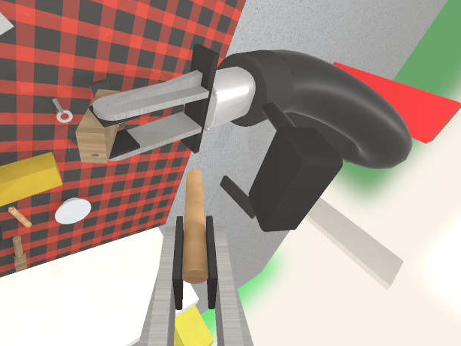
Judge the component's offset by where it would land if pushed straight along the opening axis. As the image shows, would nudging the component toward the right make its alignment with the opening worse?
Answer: Yes

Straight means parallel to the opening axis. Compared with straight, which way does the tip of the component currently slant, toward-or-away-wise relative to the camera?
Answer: Away from the camera

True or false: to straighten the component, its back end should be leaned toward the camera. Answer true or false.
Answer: false

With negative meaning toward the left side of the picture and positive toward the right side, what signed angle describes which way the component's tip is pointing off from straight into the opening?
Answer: +6°

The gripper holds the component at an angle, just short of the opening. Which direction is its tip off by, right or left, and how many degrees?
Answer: Right, 6 degrees
